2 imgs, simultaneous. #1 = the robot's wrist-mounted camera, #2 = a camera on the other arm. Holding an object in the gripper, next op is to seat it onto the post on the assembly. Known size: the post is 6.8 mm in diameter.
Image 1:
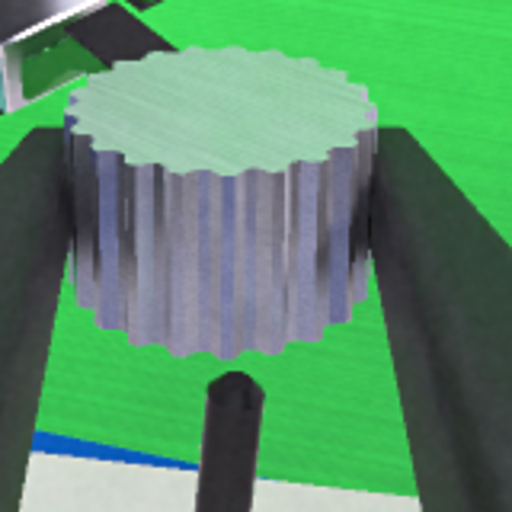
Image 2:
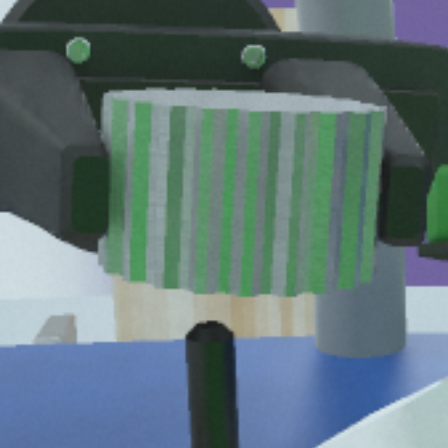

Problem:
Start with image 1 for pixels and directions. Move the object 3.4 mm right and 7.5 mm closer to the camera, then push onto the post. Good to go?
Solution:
No. Swing the object's rear end 5° right, pivoting on its leading end. Then make that move, and guide it straight on.
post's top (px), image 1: (237, 380)
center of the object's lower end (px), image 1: (219, 270)
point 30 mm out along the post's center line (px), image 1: (263, 143)
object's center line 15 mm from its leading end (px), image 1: (220, 155)
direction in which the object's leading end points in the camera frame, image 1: [-0.01, 0.96, 0.27]
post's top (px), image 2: (209, 324)
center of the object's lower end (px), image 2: (236, 266)
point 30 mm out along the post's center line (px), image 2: (200, 103)
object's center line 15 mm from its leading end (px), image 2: (242, 150)
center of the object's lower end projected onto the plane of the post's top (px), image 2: (239, 337)
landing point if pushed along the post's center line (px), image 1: (212, 340)
